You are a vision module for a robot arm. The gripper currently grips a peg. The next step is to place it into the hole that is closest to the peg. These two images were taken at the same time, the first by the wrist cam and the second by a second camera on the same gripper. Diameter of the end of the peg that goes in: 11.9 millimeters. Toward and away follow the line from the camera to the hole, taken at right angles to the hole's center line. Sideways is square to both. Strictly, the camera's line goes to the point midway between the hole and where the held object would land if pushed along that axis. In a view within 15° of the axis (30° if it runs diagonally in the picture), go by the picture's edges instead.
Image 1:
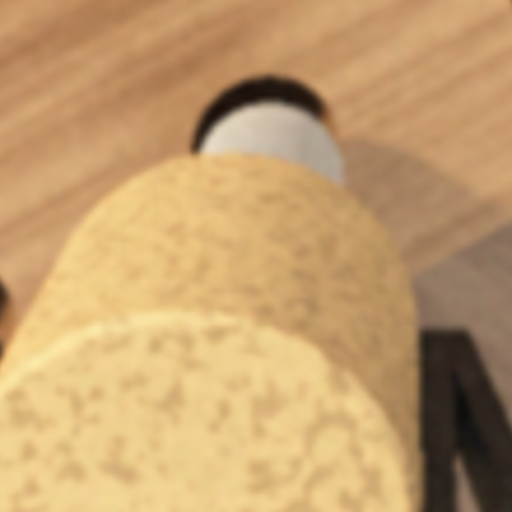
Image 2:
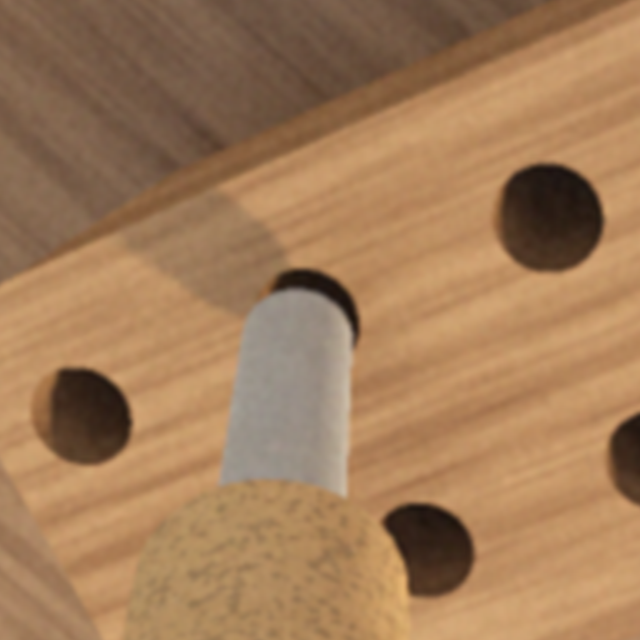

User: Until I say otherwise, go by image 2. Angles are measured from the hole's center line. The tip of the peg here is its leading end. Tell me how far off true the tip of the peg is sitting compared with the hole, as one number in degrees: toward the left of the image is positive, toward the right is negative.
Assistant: 12°

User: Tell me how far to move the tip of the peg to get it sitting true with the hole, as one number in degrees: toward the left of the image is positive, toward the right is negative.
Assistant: -12°

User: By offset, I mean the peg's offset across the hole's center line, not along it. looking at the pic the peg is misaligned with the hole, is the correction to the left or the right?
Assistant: to the left

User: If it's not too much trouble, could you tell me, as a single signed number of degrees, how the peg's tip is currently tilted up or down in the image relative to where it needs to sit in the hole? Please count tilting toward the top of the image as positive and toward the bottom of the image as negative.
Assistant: +9°

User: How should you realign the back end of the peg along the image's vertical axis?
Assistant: Tilt it up

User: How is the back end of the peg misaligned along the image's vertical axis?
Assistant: Tilted down
